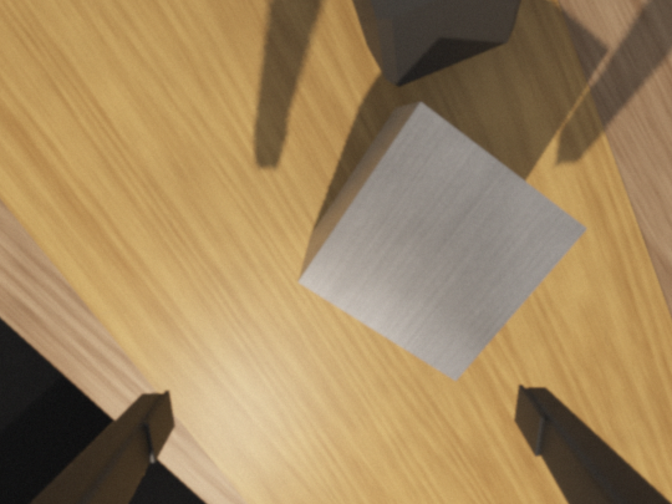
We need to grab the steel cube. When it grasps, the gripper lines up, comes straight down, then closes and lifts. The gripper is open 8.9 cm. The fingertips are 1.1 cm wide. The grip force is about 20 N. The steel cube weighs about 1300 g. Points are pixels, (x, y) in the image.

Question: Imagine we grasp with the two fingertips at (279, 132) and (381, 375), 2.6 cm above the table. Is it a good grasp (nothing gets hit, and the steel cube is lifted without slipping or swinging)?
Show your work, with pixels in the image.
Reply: Way in: clear.
The fingers overlap it by 2.9 cm from their tips.
They meet a corner or a slope.
That's too steep for friction to hold.
Answer: No
